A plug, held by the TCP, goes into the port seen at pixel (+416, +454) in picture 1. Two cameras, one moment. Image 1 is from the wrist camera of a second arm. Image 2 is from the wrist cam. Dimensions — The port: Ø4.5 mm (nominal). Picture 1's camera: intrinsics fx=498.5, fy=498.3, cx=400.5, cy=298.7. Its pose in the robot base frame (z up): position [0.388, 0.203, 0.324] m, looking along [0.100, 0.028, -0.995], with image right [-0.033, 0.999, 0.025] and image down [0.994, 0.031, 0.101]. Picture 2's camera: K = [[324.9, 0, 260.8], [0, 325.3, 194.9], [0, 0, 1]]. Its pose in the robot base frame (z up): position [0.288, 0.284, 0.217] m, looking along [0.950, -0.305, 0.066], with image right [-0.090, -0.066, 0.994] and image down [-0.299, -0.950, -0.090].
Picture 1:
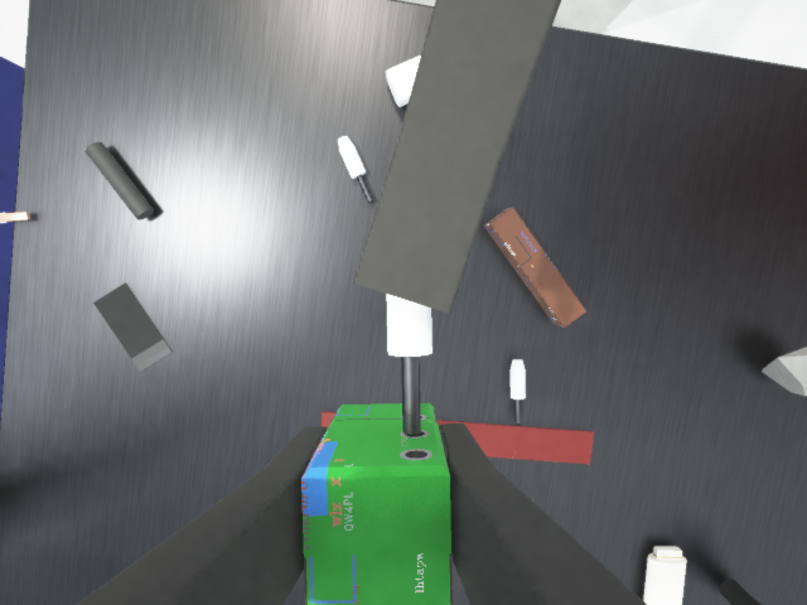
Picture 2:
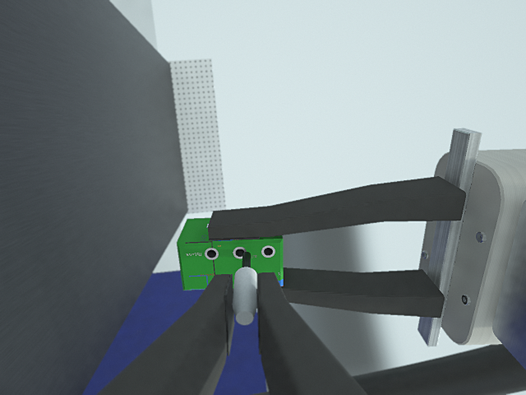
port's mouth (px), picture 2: x=268, y=251
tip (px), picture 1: x=412, y=434
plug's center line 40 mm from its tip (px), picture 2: x=244, y=312
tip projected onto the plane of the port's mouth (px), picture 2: x=246, y=253
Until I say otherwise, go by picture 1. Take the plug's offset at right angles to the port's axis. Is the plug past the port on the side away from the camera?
Yes
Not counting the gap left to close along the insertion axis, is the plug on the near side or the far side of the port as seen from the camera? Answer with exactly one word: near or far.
far
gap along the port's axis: 0.9 mm
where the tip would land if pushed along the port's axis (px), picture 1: x=412, y=438
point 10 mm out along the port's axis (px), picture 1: x=415, y=404
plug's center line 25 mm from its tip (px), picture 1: x=409, y=321
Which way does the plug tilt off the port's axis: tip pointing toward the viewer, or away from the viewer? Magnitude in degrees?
0.0°
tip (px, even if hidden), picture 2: x=246, y=254
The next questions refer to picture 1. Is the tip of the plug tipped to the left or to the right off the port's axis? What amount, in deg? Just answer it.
0.0°
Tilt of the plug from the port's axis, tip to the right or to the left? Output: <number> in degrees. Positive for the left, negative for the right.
0.0
